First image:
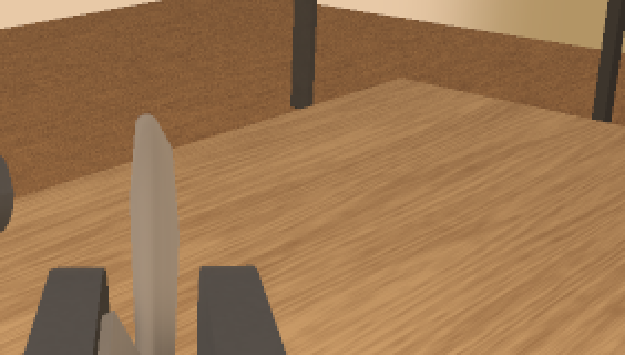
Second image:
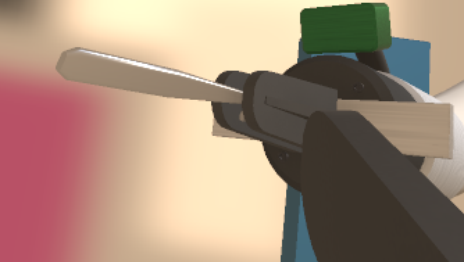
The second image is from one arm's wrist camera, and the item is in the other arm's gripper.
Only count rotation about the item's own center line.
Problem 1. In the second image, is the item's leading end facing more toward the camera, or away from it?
toward
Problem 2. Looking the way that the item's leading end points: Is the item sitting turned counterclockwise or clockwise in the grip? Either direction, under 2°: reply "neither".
counterclockwise
